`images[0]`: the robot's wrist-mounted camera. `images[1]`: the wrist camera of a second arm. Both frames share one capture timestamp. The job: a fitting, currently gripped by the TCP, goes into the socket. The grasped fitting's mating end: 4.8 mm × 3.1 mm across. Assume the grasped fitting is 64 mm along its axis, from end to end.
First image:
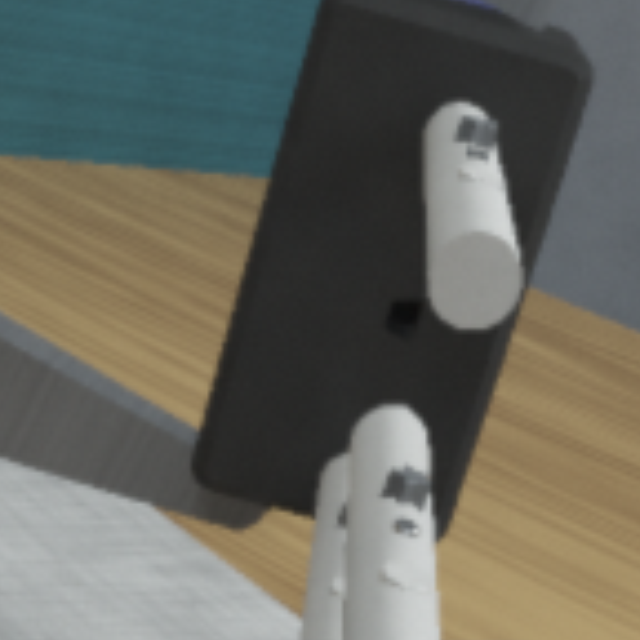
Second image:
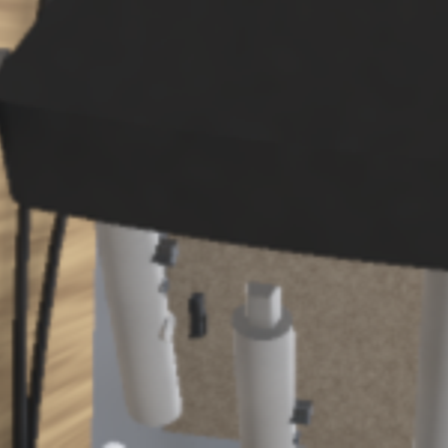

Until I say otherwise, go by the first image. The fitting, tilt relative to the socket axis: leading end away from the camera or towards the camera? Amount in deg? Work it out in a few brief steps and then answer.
If it were straight, the fitting would be seen about 21° from end-on
It's seen about 22° from end-on
Its rear end leans 22 - 21 = 1° away from the camera, so its leading end points towards the camera
Final answer: Towards, 1°
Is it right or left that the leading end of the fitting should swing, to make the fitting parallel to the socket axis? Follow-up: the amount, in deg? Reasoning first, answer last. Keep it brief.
Leading end at [388, 422]
30 mm back along its center line: [389, 548]
If it were straight, that would be at [384, 541]
The difference has a component of 5.7 px right
At about 11.27 px/mm, that's 5.7 / 11.27 = 0.5 mm
Its rear end leans asin(0.5 / 30) = 1° that way, so its leading end points left
Final answer: Right, 1°
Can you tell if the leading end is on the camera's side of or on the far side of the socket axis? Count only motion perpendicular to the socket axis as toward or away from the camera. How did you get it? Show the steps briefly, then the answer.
The first image: leading end at [388, 422], socket at [403, 318]
The second image: leading end at [260, 290], socket at [282, 151]
Let g be the gap along the axis, d the offset away from the first image's camera, and s the offset to the right in the first image
s ≈ -1.3 mm
In the first image it looks 11.0 mm out along the axis: 0.3 g + 0.95 d + 0.01 s = 11.0
In the second image it looks 19.3 mm out along the axis: 0.77 g - 0.31 d - 0.56 s = 19.3
Solving: g = 25.5 mm, d = 3.5 mm
Final answer: Far side
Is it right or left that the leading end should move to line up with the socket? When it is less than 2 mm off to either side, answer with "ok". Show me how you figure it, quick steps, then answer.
Leading end at [388, 422], socket at [403, 318]
Gap along the axis ≈ 25.5 mm
Pushed straight in, it lands at [391, 345]
Its miss has a component of 11.3 px left
Scale that way ≈ 8.5 px/mm
Offset = 11.3 / 8.5 = 1.3 mm
Final answer: ok
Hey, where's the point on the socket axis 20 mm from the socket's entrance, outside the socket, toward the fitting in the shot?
[402, 373]
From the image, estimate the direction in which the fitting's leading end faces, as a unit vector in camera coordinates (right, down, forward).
[-0.01, -0.25, 0.97]
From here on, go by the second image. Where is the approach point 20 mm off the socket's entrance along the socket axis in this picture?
[287, 264]
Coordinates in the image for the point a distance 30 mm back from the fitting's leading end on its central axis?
[266, 416]
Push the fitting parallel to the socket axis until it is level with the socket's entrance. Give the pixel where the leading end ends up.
[252, 149]
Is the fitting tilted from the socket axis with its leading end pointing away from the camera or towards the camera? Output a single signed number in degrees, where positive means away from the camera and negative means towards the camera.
-2
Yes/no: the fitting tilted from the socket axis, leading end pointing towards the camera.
Yes
